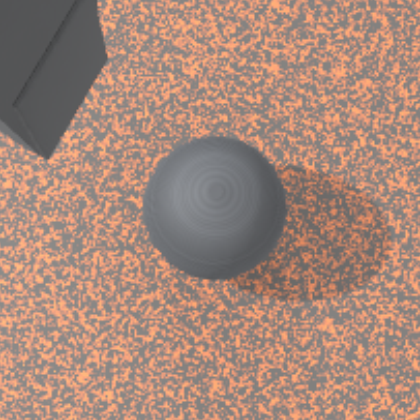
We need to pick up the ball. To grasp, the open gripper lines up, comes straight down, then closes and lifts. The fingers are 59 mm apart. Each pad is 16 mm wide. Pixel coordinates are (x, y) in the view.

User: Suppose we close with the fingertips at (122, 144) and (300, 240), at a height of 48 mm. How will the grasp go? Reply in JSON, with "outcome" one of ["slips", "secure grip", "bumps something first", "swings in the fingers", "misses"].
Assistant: {"outcome": "misses"}
